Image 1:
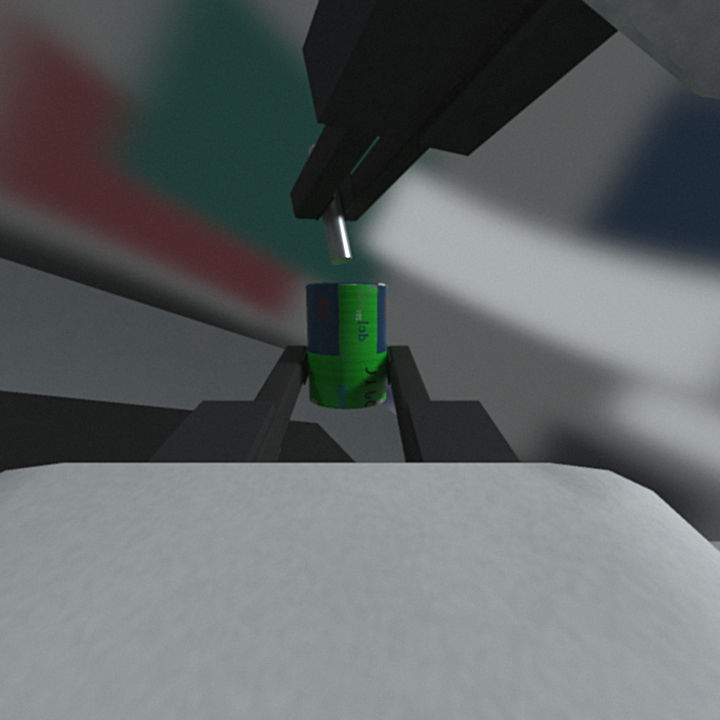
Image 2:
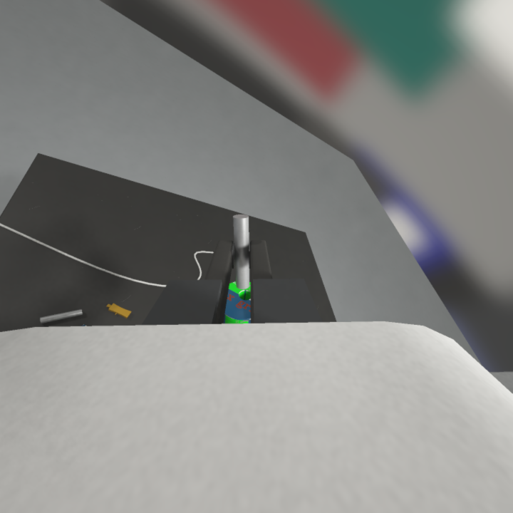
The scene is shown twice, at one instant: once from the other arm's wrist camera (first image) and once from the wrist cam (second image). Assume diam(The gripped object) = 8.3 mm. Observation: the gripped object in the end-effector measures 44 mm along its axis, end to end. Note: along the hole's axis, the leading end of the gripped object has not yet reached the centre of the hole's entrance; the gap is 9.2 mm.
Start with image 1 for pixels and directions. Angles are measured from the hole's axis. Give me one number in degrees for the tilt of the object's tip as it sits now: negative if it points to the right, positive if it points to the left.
-11°
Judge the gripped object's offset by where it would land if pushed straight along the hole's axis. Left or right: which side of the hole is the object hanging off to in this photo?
left
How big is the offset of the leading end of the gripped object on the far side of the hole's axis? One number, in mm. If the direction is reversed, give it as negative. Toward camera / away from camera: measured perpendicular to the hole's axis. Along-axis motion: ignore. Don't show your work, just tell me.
-1.5
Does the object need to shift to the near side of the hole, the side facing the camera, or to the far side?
far
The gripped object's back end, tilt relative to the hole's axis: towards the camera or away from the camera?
Away
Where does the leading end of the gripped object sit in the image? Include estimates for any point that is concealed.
(341, 260)
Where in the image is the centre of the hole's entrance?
(346, 285)
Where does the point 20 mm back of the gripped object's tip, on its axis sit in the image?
(331, 210)
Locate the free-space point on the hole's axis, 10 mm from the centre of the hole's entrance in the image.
(346, 259)
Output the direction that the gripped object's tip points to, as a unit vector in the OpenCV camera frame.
[0.20, 0.98, 0.01]
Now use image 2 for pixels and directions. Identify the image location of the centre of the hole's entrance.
(245, 294)
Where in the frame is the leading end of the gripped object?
(242, 285)
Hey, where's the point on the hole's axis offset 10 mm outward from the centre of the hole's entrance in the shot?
(246, 284)
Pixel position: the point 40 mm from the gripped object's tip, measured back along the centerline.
(241, 222)
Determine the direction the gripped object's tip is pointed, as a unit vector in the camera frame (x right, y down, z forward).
[0.00, 0.90, 0.43]
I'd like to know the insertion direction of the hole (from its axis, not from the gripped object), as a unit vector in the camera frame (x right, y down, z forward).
[-0.10, 0.77, 0.63]
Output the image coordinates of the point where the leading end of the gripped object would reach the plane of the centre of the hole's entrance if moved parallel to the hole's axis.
(241, 295)
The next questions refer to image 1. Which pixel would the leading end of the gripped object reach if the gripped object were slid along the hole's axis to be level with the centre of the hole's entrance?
(341, 285)
